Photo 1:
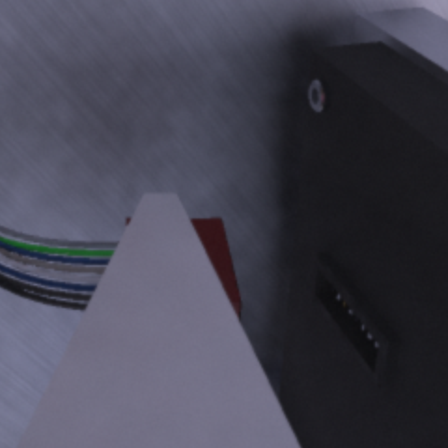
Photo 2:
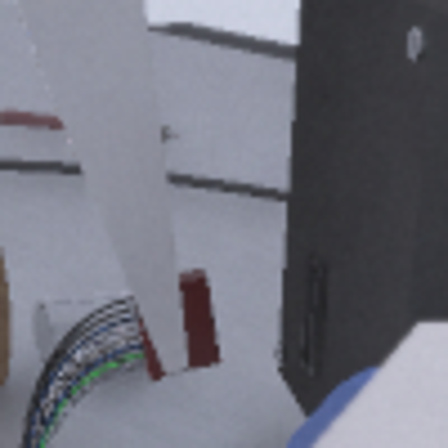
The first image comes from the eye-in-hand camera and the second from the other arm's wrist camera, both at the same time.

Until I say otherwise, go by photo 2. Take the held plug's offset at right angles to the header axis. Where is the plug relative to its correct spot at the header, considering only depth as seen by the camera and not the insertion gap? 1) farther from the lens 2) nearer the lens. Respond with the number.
1
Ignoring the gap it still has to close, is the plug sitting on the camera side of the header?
No
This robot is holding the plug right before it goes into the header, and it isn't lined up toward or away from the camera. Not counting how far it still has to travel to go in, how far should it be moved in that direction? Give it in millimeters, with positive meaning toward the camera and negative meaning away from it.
+10 mm
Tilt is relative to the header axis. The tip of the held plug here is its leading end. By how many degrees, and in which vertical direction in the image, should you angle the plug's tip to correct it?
11° down
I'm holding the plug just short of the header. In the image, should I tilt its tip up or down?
Down
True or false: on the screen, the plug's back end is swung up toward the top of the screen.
False
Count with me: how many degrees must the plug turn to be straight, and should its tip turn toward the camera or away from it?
3 degrees, away from the camera.
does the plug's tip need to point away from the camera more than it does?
yes
